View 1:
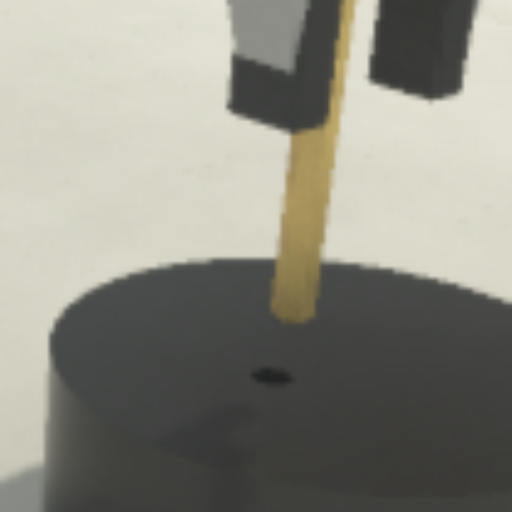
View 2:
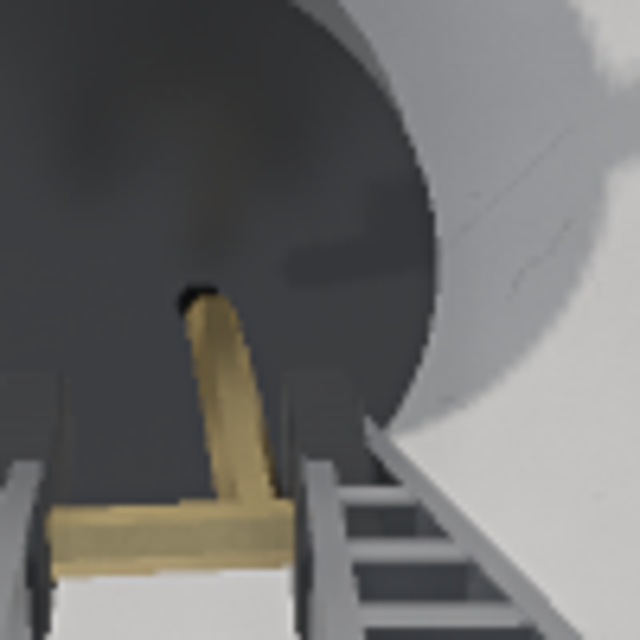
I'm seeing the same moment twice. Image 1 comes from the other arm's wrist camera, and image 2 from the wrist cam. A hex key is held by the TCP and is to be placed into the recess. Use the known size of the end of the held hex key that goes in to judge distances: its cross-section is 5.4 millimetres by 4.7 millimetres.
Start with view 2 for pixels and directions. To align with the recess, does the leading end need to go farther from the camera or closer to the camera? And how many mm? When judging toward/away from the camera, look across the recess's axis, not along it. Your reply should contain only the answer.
3 mm farther

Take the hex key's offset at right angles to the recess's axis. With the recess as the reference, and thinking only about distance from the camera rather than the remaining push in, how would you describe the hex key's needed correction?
Further from the camera

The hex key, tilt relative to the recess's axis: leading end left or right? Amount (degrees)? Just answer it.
4° left

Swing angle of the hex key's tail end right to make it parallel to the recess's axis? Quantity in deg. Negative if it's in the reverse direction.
-4

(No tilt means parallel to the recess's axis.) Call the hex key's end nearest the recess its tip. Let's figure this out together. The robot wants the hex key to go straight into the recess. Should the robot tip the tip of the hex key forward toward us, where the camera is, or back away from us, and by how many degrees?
Forward toward us, 3 degrees.

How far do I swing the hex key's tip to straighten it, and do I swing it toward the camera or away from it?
3°, toward the camera

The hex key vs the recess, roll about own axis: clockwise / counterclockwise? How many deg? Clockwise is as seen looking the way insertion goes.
Can't tell exactly from this view: probably between 23° clockwise and 10° counterclockwise. A closer look or another angle would help.

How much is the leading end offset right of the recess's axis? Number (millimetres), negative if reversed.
+1

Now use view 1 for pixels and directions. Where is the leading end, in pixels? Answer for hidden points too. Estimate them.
(291, 315)

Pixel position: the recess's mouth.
(271, 376)

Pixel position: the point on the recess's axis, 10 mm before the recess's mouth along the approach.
(280, 301)

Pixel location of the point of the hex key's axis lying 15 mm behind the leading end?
(306, 198)

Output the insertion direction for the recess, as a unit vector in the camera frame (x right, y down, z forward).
[-0.08, 0.84, 0.53]

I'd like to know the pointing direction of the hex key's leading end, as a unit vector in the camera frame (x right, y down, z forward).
[-0.07, 0.79, 0.61]

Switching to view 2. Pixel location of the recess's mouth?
(199, 304)

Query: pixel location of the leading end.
(212, 315)

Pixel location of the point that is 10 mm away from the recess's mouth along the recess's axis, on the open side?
(199, 343)

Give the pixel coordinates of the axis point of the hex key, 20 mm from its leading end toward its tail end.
(228, 394)

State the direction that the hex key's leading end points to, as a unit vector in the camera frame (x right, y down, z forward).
[-0.07, -0.45, 0.89]

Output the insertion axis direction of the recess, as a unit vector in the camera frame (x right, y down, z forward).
[0.01, -0.50, 0.87]

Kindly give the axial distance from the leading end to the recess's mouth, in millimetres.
10

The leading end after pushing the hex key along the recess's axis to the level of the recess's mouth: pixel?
(211, 279)

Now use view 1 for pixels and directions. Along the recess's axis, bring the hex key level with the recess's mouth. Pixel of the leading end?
(282, 387)
